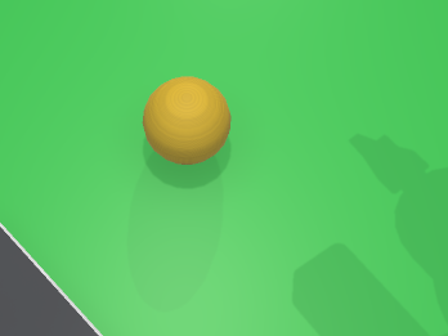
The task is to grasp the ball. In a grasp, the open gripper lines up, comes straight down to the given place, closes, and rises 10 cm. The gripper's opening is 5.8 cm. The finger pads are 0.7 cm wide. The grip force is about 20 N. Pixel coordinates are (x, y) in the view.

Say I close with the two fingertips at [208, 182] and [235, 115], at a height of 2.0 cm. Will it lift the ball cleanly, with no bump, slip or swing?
No
